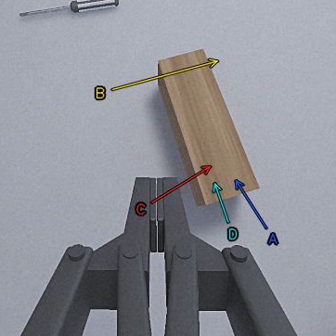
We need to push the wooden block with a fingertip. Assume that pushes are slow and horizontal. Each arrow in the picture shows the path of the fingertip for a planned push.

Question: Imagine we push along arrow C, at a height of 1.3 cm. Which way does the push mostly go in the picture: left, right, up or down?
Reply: right

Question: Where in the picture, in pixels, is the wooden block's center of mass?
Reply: [200, 127]

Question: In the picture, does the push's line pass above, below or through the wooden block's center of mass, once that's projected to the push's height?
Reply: Below it

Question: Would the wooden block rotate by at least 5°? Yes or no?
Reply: Yes
